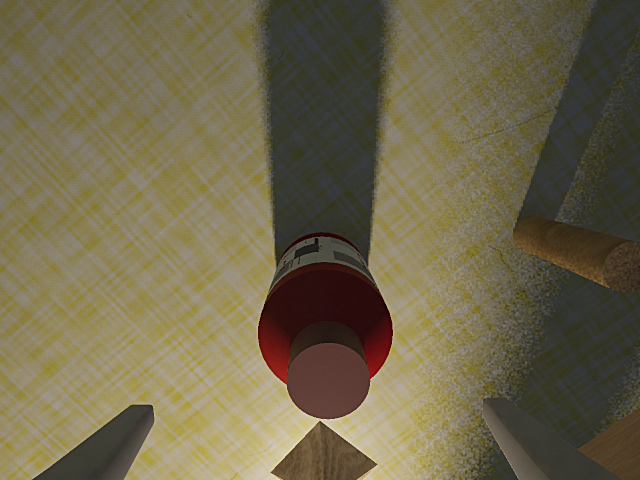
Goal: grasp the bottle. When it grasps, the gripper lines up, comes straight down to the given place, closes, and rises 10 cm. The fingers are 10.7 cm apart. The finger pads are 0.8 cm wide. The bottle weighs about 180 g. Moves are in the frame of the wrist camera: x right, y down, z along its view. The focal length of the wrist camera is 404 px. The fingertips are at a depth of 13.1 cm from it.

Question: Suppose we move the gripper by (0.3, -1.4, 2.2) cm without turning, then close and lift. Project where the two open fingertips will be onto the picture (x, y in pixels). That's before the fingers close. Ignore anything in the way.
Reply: (186, 352) and (467, 347)

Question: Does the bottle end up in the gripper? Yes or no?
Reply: Yes

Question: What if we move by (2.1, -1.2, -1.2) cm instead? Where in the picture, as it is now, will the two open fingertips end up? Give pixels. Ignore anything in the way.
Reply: (207, 390) and (568, 383)

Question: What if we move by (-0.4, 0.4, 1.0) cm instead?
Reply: (155, 412) and (460, 405)
